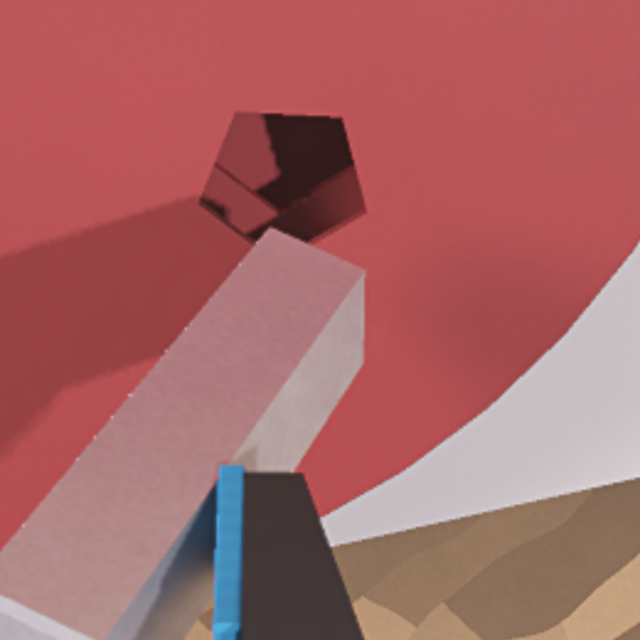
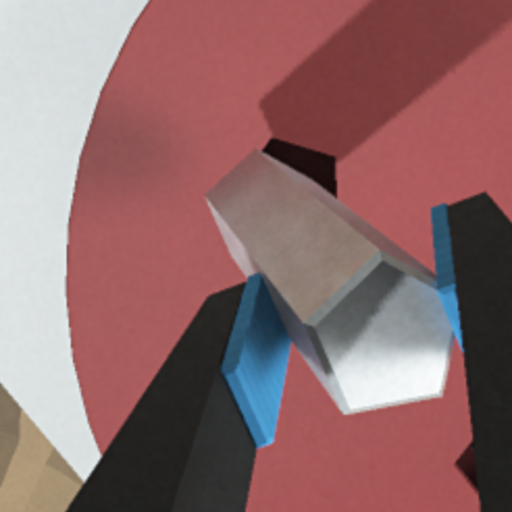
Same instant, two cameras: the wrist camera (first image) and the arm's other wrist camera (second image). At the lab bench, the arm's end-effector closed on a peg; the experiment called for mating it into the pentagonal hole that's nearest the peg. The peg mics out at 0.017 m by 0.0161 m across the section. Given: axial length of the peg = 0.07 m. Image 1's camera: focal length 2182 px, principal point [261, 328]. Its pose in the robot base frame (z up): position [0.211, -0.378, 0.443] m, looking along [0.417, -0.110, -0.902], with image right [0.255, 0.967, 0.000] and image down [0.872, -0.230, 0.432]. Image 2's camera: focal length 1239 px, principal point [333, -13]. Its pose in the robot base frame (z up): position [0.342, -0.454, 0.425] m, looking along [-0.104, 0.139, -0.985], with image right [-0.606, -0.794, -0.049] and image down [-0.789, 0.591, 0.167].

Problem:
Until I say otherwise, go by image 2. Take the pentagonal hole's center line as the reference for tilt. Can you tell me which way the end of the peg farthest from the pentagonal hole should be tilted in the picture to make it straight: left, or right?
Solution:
Left
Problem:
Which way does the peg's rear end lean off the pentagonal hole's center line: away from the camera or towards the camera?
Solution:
towards
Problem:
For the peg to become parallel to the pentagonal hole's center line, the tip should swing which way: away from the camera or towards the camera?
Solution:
towards
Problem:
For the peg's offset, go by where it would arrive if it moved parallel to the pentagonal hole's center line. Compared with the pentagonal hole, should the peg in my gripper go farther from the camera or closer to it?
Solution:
It should go farther from the camera.
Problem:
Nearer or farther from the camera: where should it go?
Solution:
farther
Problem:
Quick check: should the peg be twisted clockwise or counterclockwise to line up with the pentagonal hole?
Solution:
counterclockwise
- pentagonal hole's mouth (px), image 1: [284, 182]
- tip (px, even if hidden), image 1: [298, 304]
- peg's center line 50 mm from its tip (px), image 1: [111, 554]
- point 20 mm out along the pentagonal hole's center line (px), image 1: [286, 256]
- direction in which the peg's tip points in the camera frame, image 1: [0.32, -0.42, 0.85]
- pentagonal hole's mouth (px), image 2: [290, 189]
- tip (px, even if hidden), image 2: [259, 203]
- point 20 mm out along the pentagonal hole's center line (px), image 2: [280, 231]
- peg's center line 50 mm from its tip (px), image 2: [340, 287]
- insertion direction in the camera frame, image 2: [0.05, -0.17, 0.98]
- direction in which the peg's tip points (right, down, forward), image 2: [-0.24, -0.02, 0.97]
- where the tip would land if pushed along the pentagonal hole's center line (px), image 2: [271, 164]
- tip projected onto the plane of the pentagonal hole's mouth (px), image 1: [295, 227]
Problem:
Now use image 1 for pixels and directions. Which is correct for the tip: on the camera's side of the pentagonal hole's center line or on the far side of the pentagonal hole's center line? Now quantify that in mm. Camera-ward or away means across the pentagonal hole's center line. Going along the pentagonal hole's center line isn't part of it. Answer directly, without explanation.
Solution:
far side, 5 mm
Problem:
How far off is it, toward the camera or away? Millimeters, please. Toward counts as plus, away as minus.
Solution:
-5 mm
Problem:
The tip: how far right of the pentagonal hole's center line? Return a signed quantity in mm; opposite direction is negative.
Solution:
1
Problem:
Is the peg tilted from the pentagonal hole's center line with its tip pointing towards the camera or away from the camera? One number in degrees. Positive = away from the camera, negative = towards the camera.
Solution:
0
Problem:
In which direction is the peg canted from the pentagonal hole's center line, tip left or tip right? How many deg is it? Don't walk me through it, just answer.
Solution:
right, 19°
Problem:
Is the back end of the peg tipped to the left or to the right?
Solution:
left
